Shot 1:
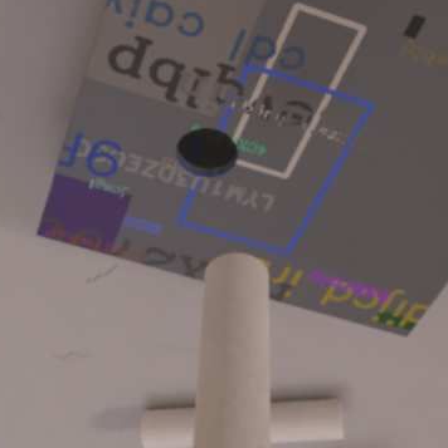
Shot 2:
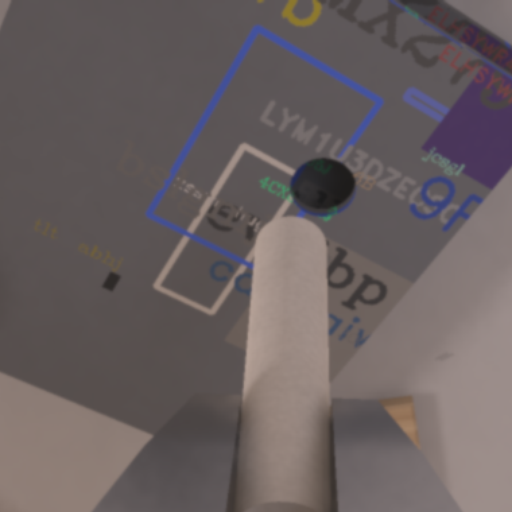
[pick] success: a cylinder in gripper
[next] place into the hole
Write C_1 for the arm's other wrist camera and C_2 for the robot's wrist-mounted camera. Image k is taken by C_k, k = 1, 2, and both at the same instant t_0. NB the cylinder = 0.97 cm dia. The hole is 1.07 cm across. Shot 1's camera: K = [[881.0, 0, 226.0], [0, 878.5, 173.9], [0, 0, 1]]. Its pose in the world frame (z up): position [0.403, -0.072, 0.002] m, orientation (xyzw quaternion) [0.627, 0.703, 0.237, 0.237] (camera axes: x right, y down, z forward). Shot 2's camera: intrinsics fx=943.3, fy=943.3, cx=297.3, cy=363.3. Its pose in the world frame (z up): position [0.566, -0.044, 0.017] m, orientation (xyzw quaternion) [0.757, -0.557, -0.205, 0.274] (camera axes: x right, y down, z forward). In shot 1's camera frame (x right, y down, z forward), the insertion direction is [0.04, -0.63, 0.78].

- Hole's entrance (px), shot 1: (206, 153)
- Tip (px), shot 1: (236, 276)
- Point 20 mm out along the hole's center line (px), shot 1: (200, 233)
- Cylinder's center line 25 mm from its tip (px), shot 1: (232, 414)
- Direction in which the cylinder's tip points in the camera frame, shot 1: [0.03, -0.62, 0.78]
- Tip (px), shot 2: (290, 246)
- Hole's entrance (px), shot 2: (323, 188)
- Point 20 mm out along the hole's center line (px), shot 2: (325, 257)
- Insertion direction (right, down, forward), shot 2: [0.00, -0.64, 0.77]
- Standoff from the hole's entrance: 25 mm
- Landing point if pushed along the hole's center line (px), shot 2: (292, 159)
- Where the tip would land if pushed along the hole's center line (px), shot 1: (240, 172)
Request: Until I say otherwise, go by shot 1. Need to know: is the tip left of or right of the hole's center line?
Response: Right
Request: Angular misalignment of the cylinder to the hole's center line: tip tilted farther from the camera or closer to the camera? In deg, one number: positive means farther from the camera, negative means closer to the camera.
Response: 1
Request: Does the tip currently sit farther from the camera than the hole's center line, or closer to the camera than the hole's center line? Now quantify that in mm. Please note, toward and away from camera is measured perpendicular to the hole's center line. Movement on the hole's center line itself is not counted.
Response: Farther, 4 mm
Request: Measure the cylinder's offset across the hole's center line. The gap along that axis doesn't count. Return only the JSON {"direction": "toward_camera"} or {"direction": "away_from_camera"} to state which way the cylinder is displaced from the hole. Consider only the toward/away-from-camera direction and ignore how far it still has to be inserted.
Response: {"direction": "away_from_camera"}
